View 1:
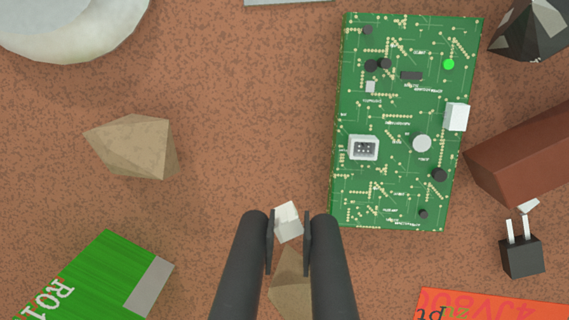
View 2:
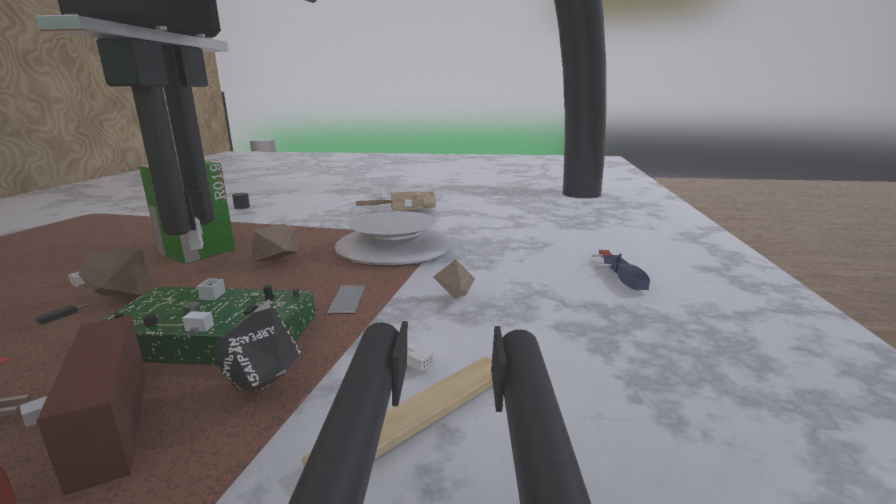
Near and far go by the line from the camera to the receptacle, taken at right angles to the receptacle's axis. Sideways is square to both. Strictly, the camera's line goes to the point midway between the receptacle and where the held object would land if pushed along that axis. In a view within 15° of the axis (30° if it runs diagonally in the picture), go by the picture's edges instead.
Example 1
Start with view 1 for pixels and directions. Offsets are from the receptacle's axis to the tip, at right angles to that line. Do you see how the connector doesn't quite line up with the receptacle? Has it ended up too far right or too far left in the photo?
It's ended up too far left.
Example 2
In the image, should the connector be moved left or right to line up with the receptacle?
Right
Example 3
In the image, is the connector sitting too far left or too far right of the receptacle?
Left
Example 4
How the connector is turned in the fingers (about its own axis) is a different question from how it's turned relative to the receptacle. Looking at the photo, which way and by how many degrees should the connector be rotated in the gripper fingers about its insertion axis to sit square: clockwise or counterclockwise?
clockwise, 26.8°
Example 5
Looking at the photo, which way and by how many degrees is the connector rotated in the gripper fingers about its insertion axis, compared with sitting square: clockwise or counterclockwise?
counterclockwise, 26.8°
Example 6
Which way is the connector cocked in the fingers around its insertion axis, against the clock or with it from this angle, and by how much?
Against the clock, 26.8°
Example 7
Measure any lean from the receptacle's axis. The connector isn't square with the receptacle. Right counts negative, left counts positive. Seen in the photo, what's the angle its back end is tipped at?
-7.1°
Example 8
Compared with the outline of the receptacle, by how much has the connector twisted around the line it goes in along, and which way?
Anticlockwise, 26.8°.
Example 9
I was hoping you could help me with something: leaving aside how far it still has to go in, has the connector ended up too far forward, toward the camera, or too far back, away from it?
back
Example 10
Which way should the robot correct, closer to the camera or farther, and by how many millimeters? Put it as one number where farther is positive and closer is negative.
-16.6 mm
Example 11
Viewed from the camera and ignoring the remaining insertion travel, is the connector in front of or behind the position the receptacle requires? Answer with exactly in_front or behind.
behind
